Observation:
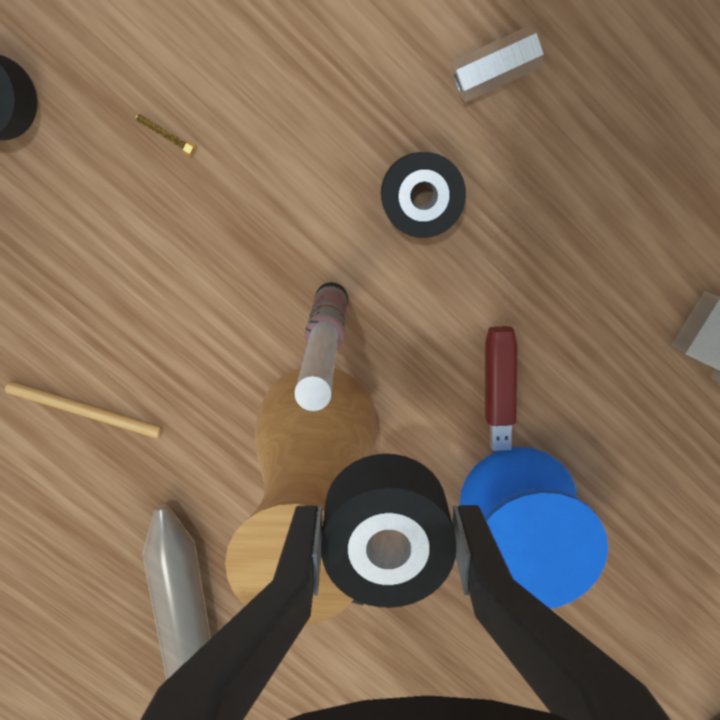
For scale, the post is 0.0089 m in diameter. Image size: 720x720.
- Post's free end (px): [312, 393]
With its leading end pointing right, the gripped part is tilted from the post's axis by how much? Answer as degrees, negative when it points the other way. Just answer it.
0
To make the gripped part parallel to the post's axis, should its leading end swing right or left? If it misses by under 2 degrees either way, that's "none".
none
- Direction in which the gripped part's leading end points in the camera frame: [0.00, -0.29, 0.96]
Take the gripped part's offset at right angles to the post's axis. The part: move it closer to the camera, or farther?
Closer
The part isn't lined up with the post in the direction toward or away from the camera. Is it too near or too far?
Too far
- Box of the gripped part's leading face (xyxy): [325, 452, 446, 561]
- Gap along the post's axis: 5 mm
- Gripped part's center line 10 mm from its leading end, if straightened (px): [387, 528]
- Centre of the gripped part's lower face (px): [385, 508]
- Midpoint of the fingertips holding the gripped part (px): [387, 523]
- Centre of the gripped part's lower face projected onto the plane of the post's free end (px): [385, 499]
